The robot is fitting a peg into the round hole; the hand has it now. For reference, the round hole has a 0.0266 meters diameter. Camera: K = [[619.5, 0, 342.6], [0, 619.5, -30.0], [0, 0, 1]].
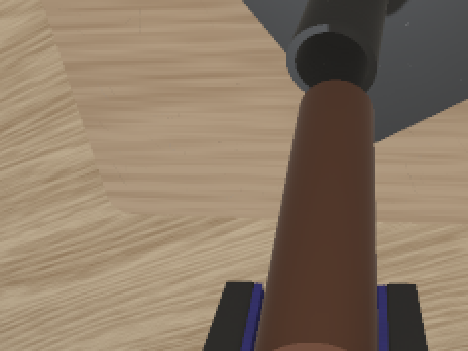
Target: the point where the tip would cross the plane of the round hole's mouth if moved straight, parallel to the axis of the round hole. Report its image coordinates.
(340, 94)
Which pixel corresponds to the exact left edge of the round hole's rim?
(295, 55)
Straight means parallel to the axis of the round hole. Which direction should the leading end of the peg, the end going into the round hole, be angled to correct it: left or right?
right
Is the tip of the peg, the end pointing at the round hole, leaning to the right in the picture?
No
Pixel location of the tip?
(336, 112)
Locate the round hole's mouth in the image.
(331, 64)
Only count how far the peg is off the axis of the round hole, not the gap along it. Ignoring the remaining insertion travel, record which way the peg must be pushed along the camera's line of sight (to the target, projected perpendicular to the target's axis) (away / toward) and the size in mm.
Toward, 11.4 mm
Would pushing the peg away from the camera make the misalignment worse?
Yes
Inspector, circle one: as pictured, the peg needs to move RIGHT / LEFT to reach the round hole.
Left
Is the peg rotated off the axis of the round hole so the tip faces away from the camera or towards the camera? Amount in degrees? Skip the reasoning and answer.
away, 5.4 degrees
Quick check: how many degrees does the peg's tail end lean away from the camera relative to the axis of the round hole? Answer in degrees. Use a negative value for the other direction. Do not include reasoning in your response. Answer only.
-5.4
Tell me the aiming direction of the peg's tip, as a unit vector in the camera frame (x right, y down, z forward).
[0.04, -0.35, 0.94]
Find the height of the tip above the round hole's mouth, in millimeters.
10.9 mm
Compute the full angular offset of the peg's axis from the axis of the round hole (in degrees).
7.2 degrees
